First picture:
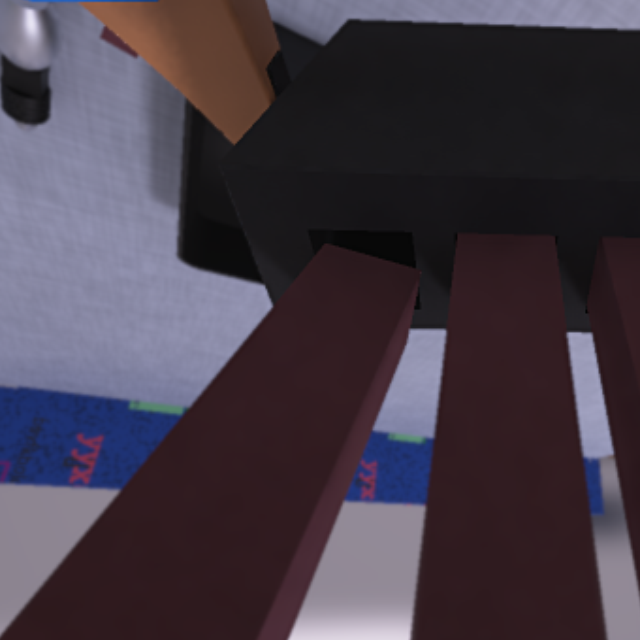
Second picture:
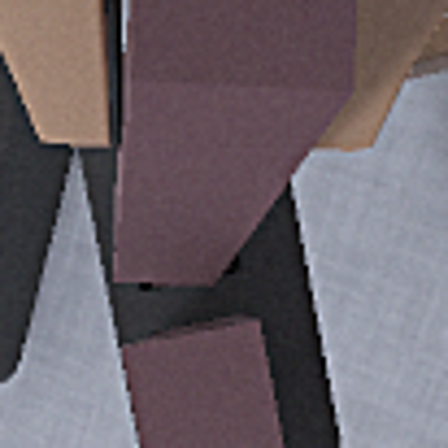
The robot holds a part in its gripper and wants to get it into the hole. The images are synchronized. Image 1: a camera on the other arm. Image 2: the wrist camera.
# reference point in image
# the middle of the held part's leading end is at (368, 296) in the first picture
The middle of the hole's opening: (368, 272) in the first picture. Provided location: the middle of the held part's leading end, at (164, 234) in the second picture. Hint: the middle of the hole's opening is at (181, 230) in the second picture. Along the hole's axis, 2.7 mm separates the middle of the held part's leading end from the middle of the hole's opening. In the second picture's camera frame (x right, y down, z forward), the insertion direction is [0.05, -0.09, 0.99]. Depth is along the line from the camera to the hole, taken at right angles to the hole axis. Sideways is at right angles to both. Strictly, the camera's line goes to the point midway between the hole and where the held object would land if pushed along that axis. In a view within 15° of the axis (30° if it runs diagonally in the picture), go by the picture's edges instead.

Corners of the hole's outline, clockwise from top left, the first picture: (307, 229), (412, 231), (421, 309), (329, 307)
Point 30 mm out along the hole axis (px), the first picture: (309, 456)
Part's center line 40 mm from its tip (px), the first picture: (212, 571)
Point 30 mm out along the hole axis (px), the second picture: (170, 212)
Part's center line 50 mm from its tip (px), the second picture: (196, 132)
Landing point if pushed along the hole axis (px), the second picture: (165, 235)
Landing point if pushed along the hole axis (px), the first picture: (372, 284)
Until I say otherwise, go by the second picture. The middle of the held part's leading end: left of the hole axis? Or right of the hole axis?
Left
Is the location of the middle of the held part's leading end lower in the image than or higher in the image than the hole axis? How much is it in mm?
Lower, 1 mm
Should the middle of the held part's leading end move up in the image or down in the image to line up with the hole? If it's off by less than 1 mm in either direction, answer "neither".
neither
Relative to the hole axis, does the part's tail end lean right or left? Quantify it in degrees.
Right, 6°
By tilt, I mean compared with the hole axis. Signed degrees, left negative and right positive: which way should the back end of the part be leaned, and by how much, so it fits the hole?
-6°
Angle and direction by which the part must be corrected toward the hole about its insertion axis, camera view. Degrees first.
13° counterclockwise
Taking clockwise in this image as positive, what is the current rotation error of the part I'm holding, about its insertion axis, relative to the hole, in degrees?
+13°
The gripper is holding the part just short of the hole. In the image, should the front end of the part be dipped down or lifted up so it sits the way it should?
up
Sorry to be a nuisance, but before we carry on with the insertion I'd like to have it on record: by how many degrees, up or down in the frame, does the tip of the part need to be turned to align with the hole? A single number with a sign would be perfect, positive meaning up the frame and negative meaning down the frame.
+7°
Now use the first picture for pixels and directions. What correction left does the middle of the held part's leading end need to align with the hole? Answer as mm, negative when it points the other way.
+1
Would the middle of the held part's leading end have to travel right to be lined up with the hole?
No
